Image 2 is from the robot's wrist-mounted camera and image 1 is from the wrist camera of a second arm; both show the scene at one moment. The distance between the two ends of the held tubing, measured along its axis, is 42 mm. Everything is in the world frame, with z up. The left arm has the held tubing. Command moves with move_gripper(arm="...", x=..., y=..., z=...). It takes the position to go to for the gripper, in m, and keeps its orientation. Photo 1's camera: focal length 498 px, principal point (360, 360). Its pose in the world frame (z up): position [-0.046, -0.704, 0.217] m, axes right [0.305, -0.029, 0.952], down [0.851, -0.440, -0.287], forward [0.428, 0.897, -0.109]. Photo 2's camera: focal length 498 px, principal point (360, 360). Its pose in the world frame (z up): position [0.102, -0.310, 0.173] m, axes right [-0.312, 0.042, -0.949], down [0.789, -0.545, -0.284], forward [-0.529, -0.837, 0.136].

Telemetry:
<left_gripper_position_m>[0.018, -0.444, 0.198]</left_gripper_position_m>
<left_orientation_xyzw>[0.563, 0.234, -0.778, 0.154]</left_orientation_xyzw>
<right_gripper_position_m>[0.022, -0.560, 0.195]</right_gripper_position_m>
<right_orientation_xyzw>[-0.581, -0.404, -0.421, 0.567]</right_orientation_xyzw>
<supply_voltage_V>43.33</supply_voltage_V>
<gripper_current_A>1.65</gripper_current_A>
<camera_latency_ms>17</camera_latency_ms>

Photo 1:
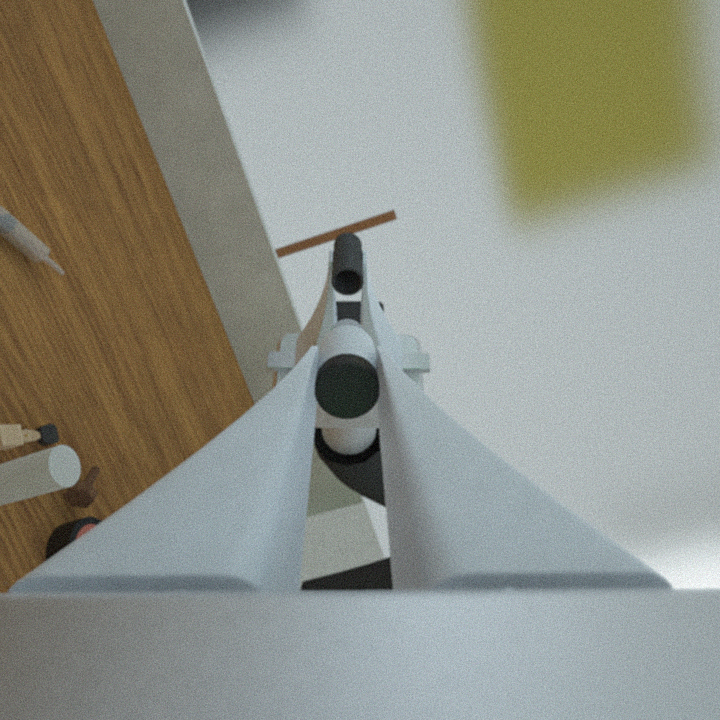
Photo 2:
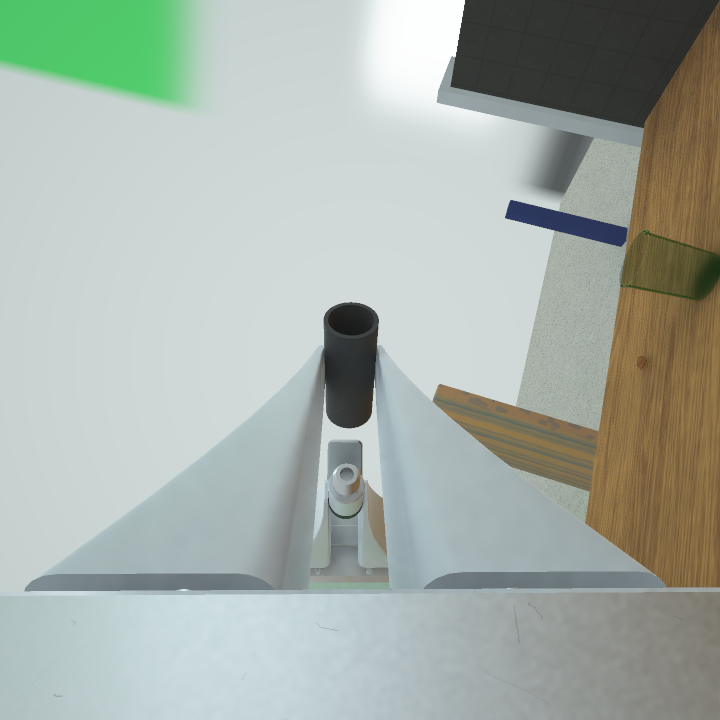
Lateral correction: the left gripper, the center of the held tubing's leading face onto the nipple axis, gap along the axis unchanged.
move_gripper(arm="left", x=0.018, y=-0.444, z=0.198)
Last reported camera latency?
17 ms
